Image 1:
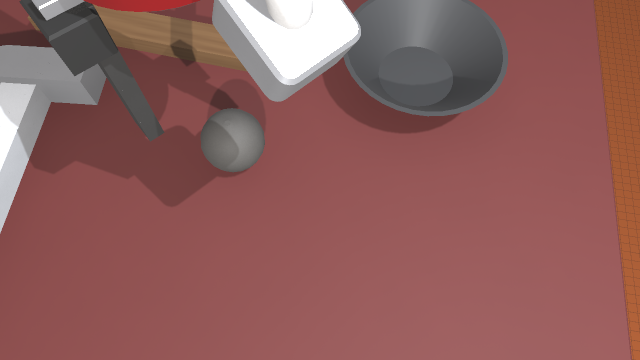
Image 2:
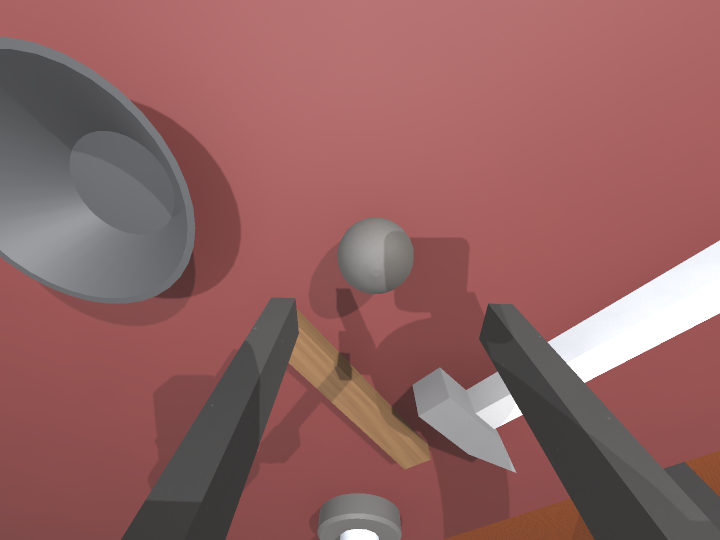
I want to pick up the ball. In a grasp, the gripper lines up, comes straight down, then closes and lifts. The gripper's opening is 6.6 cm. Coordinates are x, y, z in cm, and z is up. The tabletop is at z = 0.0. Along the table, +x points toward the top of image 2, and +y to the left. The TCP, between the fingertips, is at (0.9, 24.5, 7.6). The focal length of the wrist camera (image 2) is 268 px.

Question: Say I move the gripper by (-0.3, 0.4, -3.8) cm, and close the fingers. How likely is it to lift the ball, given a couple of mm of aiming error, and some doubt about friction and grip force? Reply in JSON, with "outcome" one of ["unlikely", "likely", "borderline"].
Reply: {"outcome": "unlikely"}

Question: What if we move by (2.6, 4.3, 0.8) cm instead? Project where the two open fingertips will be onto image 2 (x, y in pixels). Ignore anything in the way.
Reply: (136, 257) and (362, 263)

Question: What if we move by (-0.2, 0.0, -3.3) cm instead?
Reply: (314, 278) and (454, 282)

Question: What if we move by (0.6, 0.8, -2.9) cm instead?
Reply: (294, 266) and (442, 270)

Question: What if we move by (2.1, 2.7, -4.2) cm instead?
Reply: (255, 225) and (397, 229)

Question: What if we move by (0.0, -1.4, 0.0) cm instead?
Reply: (337, 316) and (524, 321)

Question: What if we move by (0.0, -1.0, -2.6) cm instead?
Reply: (334, 281) and (483, 285)

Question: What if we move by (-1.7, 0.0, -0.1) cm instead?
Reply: (303, 351) and (474, 356)

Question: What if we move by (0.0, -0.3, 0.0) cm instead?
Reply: (305, 315) and (490, 321)
